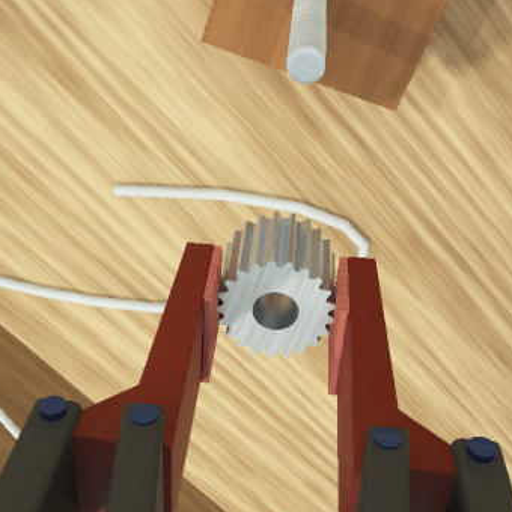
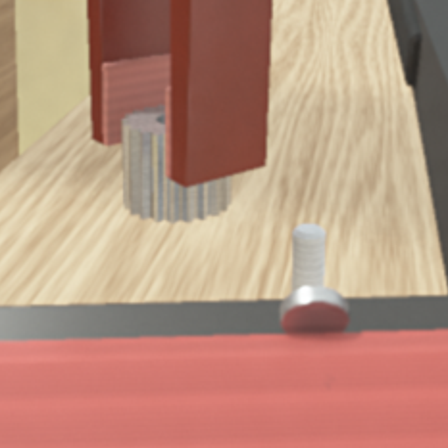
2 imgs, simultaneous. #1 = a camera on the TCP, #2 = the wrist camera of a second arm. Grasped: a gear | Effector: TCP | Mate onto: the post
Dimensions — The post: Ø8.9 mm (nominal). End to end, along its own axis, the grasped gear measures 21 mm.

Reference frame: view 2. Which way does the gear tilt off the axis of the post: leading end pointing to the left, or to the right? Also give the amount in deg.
0°
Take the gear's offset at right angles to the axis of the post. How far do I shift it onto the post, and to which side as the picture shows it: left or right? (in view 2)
33.5 mm to the right
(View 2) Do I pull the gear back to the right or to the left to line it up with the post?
right
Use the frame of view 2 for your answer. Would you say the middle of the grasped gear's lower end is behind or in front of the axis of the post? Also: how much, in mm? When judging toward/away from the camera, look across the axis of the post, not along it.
In front, 24.1 mm
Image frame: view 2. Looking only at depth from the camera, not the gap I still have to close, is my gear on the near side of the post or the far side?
It's on the near side.
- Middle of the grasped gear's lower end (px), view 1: (280, 259)
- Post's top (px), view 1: (305, 67)
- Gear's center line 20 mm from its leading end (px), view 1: (275, 309)
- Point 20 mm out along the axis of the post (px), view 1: (303, 101)
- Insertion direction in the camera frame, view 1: [0.09, -0.56, 0.82]
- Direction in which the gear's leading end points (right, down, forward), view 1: [0.09, -0.56, 0.82]
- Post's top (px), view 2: (309, 228)
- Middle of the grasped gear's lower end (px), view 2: (177, 201)
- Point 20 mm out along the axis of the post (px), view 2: (310, 157)
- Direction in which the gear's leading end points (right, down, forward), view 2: [-0.01, 0.99, 0.16]
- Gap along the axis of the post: 16.9 mm
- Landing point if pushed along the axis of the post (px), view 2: (177, 267)
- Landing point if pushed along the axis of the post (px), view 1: (283, 223)
